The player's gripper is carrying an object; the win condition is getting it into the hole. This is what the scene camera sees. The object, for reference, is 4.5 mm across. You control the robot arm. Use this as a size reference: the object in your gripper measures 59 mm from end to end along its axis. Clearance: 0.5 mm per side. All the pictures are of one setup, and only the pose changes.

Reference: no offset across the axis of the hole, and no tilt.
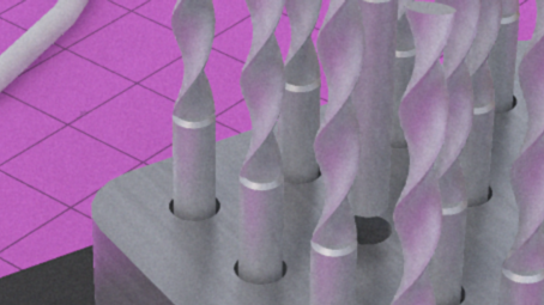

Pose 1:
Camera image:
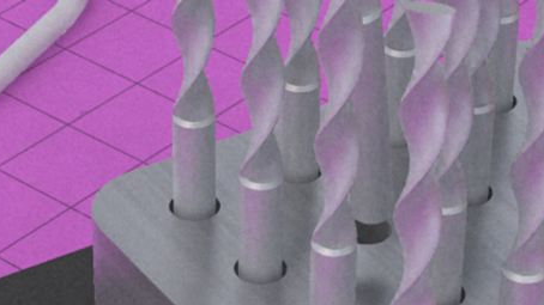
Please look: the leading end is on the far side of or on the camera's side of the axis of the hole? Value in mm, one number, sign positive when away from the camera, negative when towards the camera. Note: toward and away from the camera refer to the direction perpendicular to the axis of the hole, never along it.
-4
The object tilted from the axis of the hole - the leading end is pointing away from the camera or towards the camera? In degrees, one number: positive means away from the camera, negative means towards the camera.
+6.9
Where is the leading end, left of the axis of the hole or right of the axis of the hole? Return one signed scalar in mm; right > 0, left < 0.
+1
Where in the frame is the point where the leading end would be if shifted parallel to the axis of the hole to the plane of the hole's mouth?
[370, 250]
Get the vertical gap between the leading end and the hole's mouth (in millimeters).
5 mm

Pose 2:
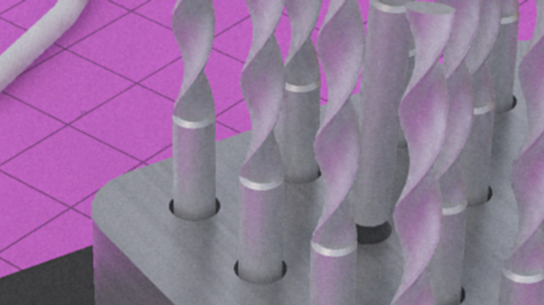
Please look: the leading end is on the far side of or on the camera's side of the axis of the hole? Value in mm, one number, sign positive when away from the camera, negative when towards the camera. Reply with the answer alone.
0
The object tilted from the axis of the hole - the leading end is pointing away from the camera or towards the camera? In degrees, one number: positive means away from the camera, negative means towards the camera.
-0.6
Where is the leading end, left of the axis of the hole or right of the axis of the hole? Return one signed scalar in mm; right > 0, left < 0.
0
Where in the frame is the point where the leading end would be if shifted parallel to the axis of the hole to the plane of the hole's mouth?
[366, 228]
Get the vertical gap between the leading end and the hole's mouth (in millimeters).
2 mm

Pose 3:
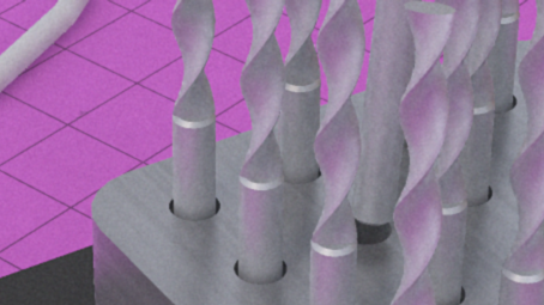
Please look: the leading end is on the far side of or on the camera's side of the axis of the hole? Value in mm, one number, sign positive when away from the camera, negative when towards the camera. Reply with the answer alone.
-1
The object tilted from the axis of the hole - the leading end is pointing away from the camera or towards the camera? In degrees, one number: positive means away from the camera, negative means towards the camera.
-9.0
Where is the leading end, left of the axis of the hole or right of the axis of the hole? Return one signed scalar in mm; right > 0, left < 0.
+1
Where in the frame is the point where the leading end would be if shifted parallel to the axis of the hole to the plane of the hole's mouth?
[371, 234]
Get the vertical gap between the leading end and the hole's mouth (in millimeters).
2 mm

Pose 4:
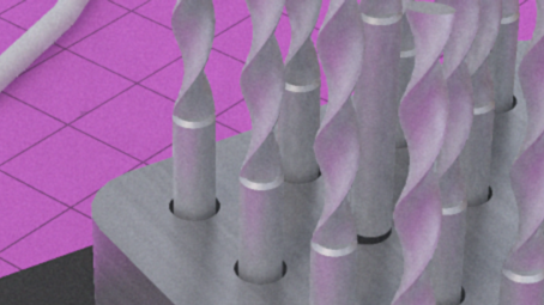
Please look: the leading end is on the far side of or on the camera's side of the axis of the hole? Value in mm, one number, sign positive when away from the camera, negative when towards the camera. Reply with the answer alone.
0
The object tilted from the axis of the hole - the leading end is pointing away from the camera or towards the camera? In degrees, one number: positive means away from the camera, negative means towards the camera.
-0.1
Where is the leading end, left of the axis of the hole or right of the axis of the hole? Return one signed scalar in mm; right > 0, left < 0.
0
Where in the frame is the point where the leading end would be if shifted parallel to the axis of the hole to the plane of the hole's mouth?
[369, 228]
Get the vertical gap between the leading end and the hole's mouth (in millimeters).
0 mm

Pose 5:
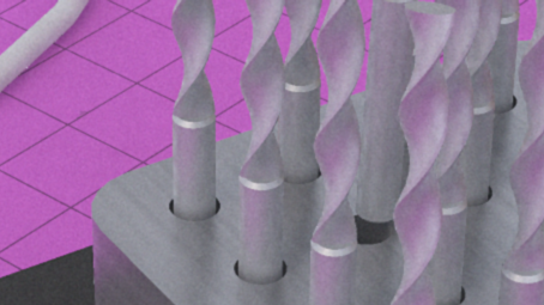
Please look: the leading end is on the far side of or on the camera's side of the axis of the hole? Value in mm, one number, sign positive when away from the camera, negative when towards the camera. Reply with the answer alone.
+2
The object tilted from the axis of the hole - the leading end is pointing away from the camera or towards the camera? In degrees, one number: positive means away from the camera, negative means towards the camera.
-3.6
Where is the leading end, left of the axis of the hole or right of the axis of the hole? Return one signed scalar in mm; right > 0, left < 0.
+1
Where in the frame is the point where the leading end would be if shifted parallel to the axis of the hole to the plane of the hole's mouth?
[376, 220]
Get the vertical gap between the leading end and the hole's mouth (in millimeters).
1 mm

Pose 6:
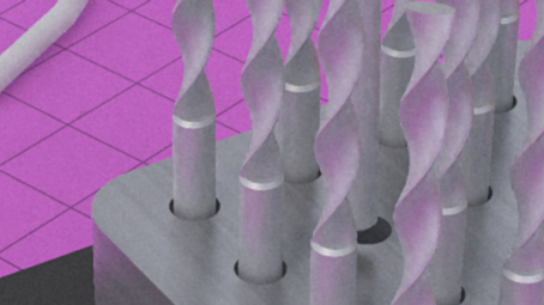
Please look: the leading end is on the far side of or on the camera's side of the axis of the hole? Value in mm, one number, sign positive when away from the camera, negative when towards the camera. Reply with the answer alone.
-2
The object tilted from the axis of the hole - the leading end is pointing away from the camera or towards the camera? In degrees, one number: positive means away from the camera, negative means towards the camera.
-7.4
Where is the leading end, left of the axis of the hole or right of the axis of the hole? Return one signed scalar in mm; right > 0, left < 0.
-1
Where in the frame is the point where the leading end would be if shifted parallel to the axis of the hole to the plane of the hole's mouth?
[354, 242]
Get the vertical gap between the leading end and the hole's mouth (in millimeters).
3 mm

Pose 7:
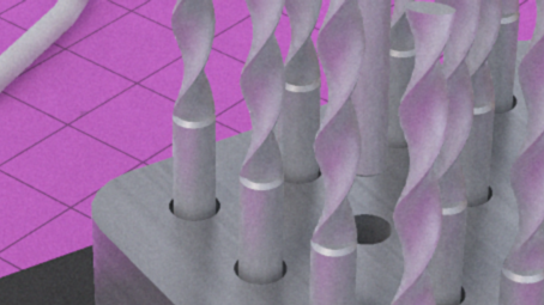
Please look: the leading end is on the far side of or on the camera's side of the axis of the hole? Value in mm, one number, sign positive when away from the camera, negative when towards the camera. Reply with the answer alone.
-3
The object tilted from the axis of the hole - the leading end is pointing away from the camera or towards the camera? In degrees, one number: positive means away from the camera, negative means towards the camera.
-9.8
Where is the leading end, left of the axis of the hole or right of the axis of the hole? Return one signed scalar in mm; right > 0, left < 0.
0
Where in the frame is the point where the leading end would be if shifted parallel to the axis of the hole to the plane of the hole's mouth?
[362, 245]
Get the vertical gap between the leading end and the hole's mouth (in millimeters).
10 mm
